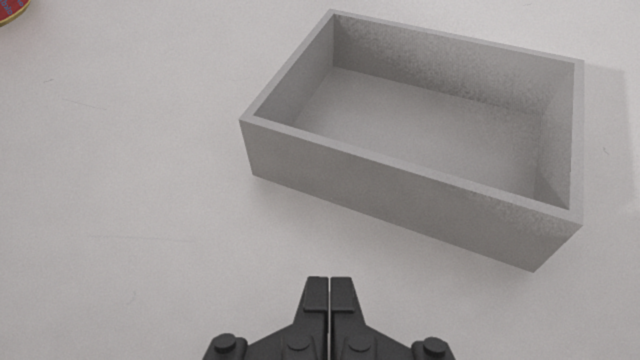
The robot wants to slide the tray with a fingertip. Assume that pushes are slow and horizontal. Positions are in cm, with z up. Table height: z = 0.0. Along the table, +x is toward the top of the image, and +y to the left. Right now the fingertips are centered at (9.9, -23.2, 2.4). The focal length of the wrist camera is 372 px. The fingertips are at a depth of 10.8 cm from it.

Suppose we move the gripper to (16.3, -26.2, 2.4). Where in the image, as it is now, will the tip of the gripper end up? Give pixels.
(402, 149)

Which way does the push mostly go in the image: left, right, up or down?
up

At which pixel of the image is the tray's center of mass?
(412, 127)

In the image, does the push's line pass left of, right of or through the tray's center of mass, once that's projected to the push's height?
Through it

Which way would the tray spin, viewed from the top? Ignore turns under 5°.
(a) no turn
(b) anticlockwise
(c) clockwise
a

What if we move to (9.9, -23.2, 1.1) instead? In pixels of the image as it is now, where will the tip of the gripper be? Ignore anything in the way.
(329, 326)

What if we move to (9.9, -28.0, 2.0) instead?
(491, 316)

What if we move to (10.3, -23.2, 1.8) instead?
(328, 306)

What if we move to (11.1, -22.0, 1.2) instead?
(293, 287)

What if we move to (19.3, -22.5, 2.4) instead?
(310, 99)
